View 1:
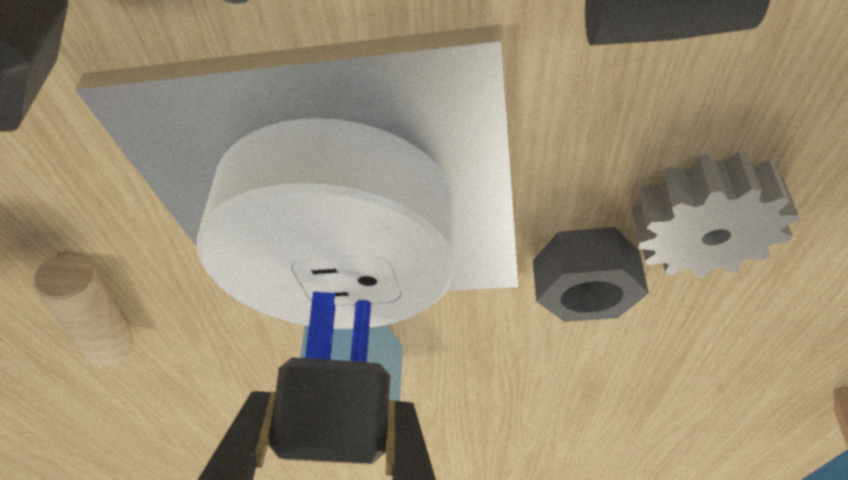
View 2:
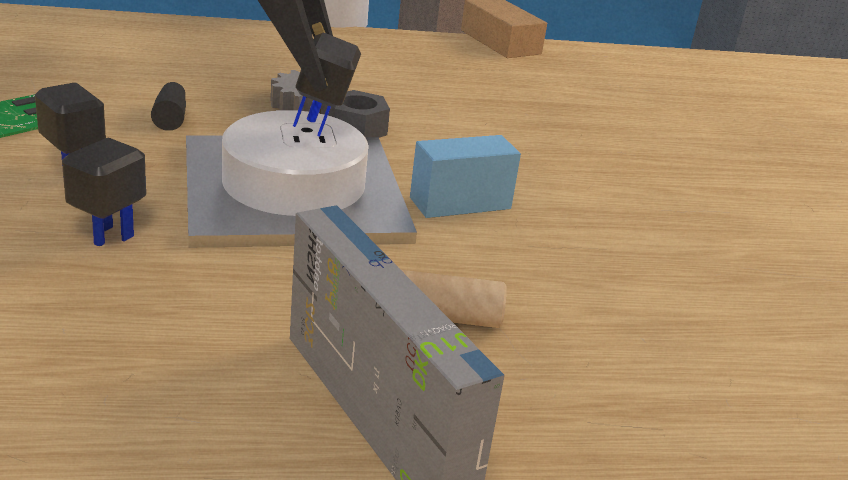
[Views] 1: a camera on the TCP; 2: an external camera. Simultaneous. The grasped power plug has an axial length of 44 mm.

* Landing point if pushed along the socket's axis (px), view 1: (345, 282)
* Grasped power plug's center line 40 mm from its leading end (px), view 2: (334, 53)
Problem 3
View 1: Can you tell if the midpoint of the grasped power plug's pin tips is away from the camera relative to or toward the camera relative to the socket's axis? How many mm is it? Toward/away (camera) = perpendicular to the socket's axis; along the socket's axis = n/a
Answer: Away, 0.2 mm
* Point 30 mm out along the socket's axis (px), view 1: (336, 379)
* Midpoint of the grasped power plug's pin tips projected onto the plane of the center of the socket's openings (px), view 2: (308, 135)
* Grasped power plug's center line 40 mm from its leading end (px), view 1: (328, 446)
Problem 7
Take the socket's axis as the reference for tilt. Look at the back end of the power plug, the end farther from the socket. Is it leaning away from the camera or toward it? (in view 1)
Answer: Away
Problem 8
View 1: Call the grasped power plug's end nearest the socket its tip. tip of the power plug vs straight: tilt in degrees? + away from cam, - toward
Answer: -15°
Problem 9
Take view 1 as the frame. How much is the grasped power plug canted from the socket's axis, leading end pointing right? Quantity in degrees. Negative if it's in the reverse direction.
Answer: -1
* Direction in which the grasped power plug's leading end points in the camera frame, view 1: [0.05, -0.93, 0.36]
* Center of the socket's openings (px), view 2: (308, 134)
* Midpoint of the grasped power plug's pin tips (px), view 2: (308, 125)
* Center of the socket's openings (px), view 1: (347, 282)
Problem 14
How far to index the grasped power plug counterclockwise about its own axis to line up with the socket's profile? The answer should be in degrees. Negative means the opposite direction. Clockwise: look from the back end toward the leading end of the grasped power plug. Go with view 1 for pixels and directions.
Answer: +16
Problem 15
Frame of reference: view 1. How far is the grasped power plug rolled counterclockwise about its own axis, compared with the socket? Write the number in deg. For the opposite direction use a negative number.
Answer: -16
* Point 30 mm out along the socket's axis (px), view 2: (311, 78)
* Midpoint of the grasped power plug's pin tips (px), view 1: (343, 299)
